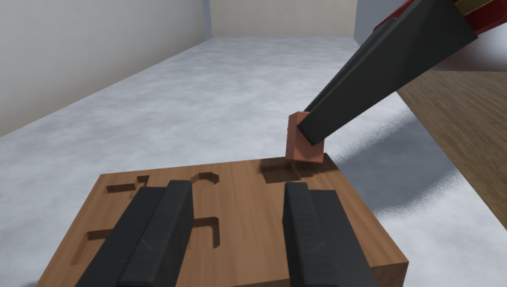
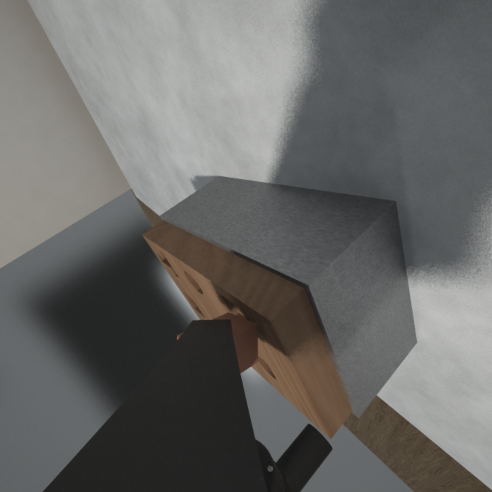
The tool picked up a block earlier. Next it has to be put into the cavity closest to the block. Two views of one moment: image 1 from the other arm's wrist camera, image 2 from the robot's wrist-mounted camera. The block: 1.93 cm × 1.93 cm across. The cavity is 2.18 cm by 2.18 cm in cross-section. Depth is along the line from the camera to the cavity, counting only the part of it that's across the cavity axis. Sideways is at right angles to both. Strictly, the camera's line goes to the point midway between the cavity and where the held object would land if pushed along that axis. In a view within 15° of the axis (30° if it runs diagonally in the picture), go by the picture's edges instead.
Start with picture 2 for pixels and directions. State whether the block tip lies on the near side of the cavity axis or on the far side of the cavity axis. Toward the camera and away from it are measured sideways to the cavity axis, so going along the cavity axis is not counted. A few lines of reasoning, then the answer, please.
Picture 2: tip at [243, 335], cavity at [235, 314]
Picture 1: tip at [303, 161], cavity at [279, 172]
Let g be the gap along the axis, d the offset away from picture 2's camera, and s the offset downward in picture 2
s ≈ 10.9 mm
In picture 2 it looks 3.8 mm out along the axis: 0.98 g + 0.2 d - 0.01 s = 3.8
In picture 1 it looks 7.2 mm out along the axis: 0.85 g - 0.43 d - 0.29 s = 7.2
Solving: g = 6.3 mm, d = -11.6 mm
So: near side

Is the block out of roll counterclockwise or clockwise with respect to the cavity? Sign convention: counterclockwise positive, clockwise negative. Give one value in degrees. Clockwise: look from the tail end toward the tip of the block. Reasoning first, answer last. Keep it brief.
Across its tip, its midline runs from [243, 318] to [244, 352]
Matched to the cavity, that would run from [243, 318] to [243, 352]
So it's rolled about 1° counterclockwise
So: 1

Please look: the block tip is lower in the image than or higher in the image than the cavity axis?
lower

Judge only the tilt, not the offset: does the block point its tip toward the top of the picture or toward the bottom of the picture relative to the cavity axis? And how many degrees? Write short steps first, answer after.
Tip at [243, 335]
10 mm back along its center line: [228, 344]
If it were straight, that would be at [228, 350]
The difference has a component of 4.7 px toward the top of the picture
At about 2.18 px/mm, that's 4.7 / 2.18 = 2.2 mm
Its tail end leans asin(2.2 / 10) = 13° that way, so its tip points toward the bottom of the picture
So: 13 degrees down

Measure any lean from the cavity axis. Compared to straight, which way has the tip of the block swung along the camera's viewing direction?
Away from the camera
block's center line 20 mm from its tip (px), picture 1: [305, 131]
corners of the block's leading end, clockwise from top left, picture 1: [285, 160], [294, 160], [321, 163], [311, 162]
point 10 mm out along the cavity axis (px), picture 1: [279, 159]
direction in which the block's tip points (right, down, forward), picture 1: [-0.09, 0.99, -0.07]
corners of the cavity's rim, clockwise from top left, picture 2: [216, 292], [239, 308], [255, 336], [232, 318]
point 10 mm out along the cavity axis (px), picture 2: [221, 326]
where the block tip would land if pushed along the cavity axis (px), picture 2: [253, 327]
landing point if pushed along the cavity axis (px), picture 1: [302, 169]
